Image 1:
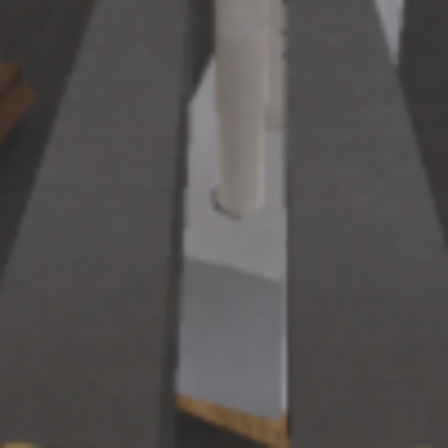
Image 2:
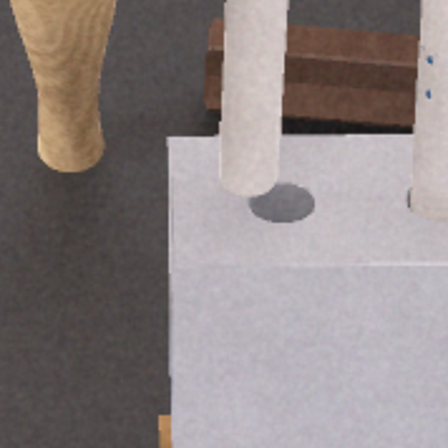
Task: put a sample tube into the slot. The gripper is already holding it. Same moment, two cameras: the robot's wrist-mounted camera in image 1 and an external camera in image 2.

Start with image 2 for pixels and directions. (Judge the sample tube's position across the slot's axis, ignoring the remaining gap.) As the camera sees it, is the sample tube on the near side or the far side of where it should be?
the near side
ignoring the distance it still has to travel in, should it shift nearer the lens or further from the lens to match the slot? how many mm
further from the lens, 3.3 mm
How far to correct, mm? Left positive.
-5.5 mm
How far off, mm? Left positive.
5.5 mm
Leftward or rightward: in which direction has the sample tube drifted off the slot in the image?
Leftward
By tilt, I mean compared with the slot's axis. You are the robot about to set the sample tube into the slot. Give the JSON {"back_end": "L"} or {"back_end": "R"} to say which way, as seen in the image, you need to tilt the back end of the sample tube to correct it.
{"back_end": "L"}
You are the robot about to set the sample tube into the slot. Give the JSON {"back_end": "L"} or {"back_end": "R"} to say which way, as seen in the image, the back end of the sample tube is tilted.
{"back_end": "R"}
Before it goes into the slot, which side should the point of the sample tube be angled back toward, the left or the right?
It should be angled back toward the right.
